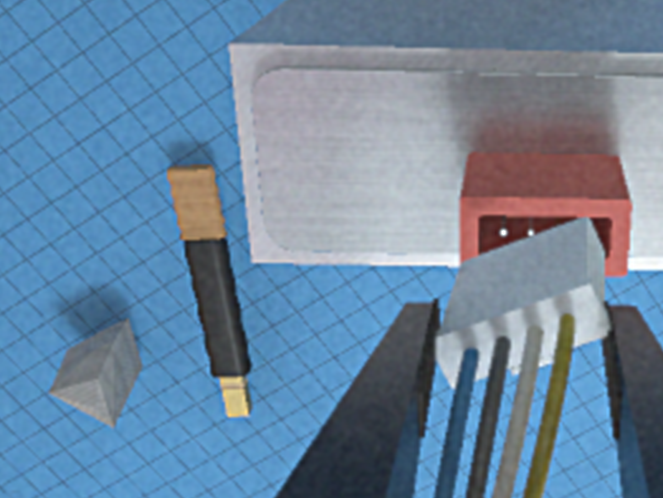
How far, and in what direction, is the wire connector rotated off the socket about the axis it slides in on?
25 degrees counterclockwise
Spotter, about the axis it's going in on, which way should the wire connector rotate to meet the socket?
Clockwise
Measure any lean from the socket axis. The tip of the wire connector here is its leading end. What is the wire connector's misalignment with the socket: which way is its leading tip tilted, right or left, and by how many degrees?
Right, 4 degrees
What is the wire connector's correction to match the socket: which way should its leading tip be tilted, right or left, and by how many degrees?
Left, 4 degrees
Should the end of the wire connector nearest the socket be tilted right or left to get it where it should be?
left
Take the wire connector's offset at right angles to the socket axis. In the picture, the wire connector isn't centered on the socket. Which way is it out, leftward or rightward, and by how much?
Leftward, 1.9 mm
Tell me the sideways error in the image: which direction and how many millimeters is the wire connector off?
Left, 1.9 mm
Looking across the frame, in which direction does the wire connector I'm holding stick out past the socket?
To the left.
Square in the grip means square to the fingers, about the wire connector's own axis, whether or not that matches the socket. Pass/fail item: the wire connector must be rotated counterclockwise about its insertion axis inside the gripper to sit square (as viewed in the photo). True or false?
False
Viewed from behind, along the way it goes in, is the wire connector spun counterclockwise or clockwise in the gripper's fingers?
counterclockwise
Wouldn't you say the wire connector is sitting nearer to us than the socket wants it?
Yes
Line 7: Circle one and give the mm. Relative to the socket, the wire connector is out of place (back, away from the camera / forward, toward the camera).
Forward, toward the camera, 1.0 mm
